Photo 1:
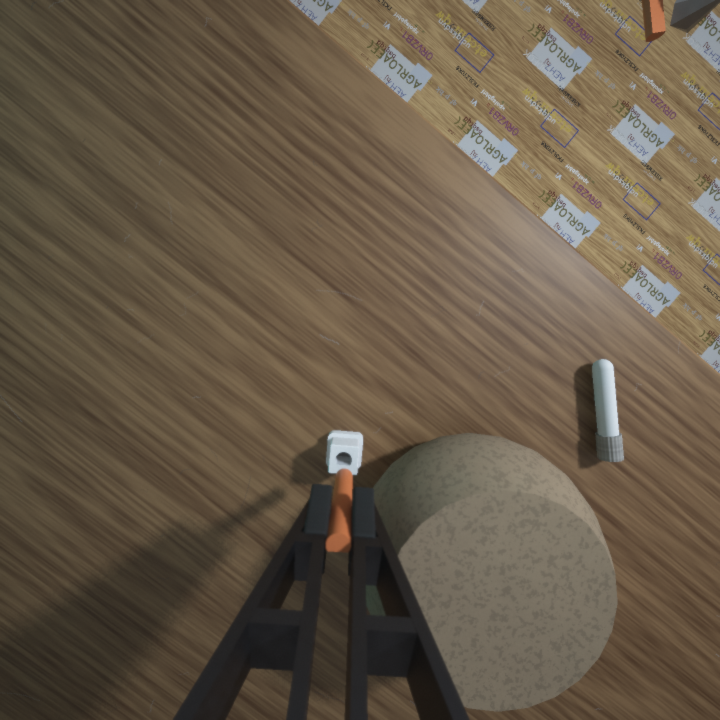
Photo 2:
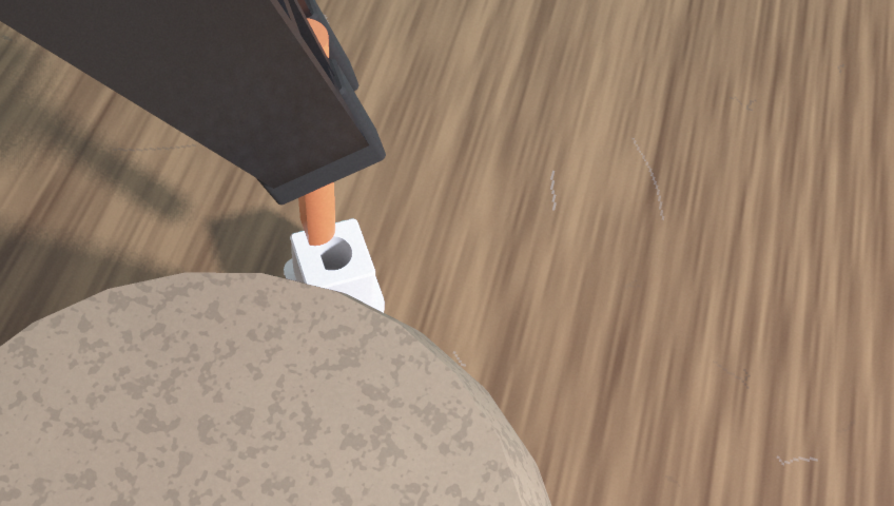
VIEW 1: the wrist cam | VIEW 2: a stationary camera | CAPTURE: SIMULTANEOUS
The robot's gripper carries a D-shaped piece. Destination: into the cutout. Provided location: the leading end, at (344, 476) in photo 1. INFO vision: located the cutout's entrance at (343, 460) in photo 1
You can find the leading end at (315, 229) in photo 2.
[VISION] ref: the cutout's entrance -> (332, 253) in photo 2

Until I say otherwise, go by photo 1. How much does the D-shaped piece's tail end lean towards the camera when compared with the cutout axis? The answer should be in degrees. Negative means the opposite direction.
0

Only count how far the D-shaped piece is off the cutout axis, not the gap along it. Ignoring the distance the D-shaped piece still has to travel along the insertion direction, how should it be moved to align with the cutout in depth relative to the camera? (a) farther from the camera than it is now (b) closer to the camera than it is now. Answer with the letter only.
b

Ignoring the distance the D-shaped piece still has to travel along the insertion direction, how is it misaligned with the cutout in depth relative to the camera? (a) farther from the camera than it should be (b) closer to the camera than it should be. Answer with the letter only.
a

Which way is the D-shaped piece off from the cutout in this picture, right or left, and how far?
Right, 0.9 mm

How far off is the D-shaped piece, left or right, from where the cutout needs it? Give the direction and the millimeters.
0.9 mm right
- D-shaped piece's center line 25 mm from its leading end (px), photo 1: (341, 503)
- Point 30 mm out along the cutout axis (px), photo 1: (340, 487)
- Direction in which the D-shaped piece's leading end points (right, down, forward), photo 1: [-0.01, -0.08, 1.00]
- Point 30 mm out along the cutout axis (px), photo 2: (328, 162)
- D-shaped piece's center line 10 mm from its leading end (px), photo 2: (313, 198)
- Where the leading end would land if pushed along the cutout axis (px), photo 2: (317, 260)
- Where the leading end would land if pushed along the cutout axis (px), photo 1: (344, 466)
